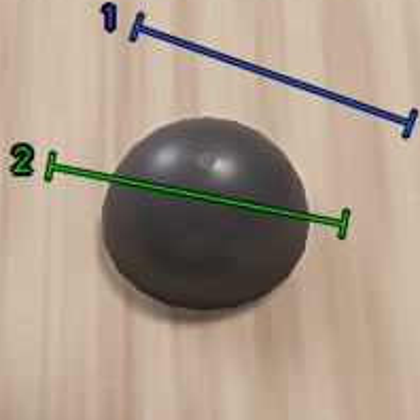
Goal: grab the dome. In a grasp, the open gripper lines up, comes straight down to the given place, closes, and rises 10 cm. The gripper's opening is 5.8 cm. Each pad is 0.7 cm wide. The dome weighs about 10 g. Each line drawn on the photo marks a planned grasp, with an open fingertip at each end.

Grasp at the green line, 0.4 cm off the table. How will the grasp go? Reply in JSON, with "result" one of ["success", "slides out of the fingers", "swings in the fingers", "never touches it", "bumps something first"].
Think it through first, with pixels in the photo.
Open fingertips: (50, 166) and (344, 224)
Way in: clear.
The fingers overlap it by 1.6 cm from their tips.
Width at the pads: 3.8 cm
Once gripped, the pads press on it about 15° from head-on.
Weight: about 10 g
Center of mass: (205, 199), 0.3 cm horizontally from the middle of where it's gripped
The pads can hold that.
Answer: {"result": "success"}
